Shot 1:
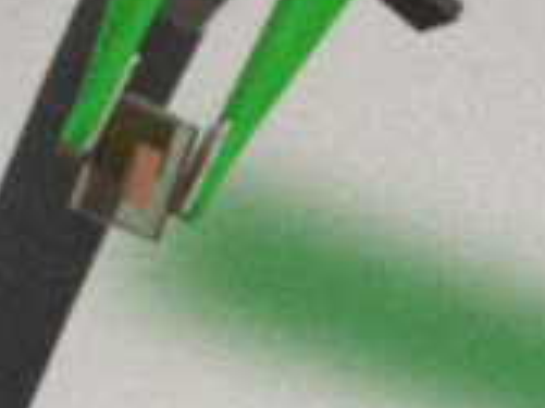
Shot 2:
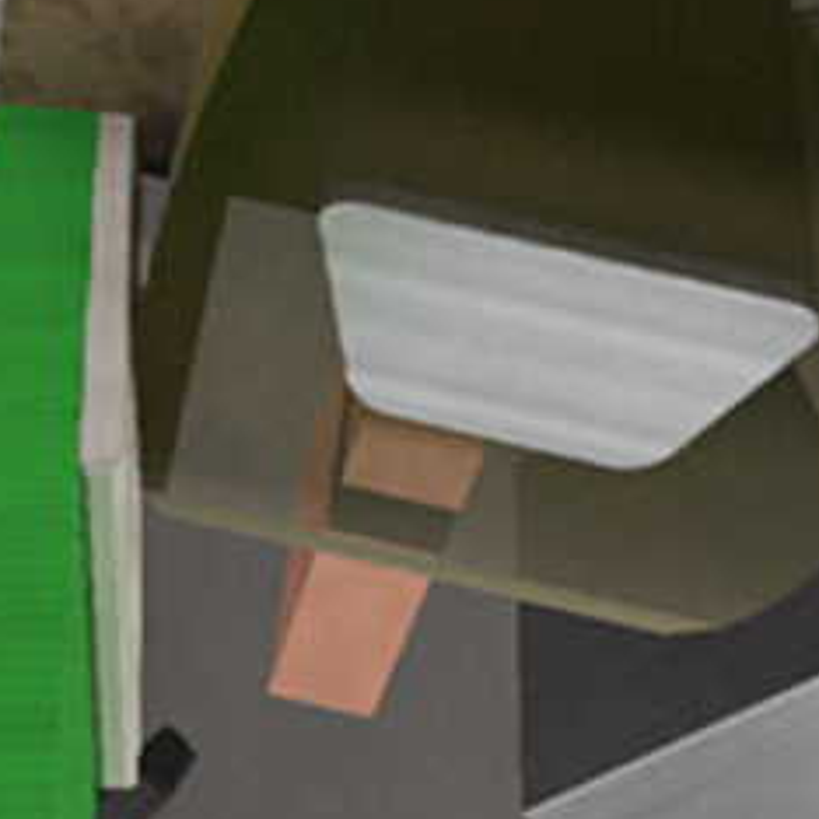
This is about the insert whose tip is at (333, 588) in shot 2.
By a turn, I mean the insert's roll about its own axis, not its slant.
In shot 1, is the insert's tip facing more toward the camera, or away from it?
Toward

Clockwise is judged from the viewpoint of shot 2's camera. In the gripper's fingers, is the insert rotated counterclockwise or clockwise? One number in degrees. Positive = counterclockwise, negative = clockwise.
-11

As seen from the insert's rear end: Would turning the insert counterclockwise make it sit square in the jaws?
Yes

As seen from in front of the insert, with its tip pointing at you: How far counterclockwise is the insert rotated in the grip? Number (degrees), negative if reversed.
+11

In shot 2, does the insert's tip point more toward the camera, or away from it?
Away

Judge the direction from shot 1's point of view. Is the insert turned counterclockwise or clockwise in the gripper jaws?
Counterclockwise
